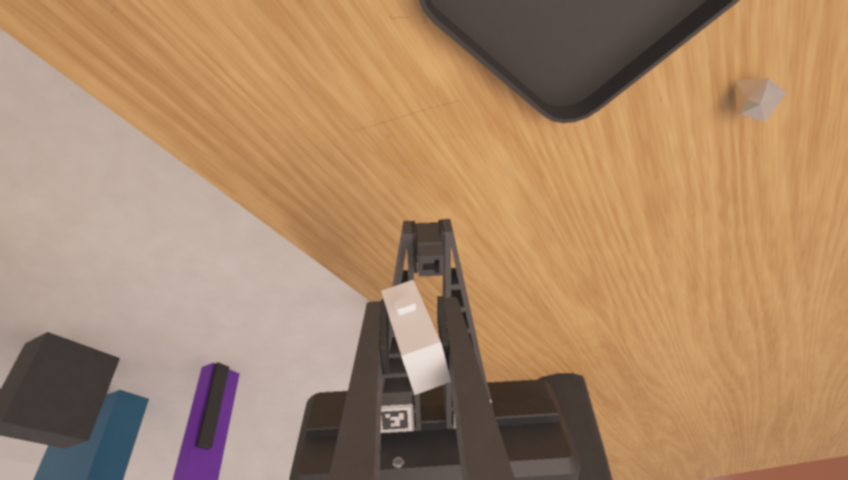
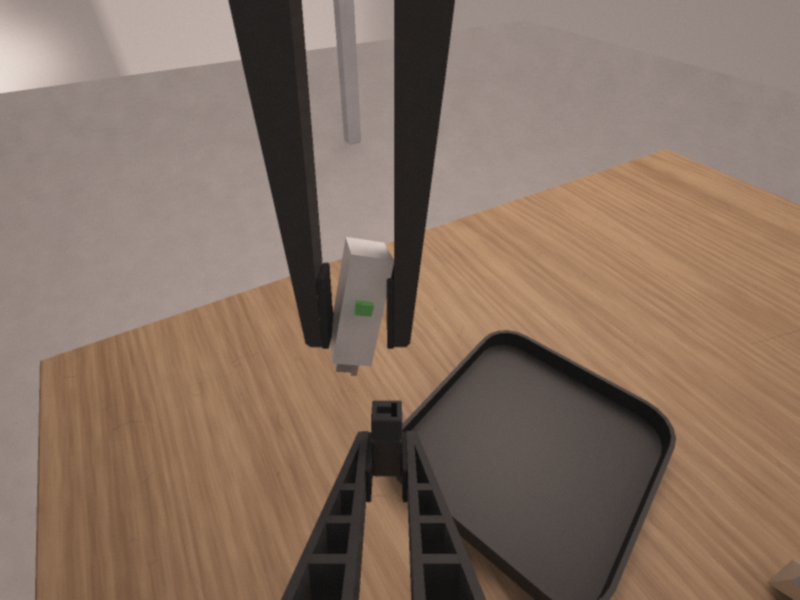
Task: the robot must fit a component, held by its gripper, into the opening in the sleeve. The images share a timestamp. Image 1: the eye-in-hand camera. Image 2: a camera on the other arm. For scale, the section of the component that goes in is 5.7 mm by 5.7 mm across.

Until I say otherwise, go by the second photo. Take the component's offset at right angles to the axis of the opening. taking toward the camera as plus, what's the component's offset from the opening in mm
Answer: -2 mm

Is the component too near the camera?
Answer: No

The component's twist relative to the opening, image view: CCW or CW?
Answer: CCW

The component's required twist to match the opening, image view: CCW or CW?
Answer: CW

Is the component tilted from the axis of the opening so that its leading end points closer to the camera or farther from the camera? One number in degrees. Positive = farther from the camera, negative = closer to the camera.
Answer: -4

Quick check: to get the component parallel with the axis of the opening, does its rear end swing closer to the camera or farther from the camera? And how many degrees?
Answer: closer, 4 degrees

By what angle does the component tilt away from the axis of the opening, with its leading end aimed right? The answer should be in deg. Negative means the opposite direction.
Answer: -12

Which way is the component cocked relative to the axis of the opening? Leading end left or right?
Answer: left

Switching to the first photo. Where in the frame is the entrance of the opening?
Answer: (431, 266)

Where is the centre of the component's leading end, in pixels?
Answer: (398, 292)

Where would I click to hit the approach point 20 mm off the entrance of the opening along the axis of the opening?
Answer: (435, 305)

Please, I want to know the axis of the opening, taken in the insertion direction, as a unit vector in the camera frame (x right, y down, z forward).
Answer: [-0.06, -0.57, 0.82]

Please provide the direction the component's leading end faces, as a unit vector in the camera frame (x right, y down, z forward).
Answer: [-0.26, -0.47, 0.84]

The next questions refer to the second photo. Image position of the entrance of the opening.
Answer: (386, 409)

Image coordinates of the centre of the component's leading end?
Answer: (345, 370)

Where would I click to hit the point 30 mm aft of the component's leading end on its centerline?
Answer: (364, 269)

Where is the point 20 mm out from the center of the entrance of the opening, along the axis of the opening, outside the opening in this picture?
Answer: (386, 352)

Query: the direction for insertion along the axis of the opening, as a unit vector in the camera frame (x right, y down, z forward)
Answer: [0.00, 0.89, 0.46]

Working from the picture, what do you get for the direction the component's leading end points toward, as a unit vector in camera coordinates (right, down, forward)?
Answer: [-0.20, 0.91, 0.37]

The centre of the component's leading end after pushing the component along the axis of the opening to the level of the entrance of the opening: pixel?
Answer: (347, 408)

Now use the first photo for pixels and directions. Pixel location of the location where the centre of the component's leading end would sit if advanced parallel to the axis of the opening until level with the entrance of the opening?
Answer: (398, 267)
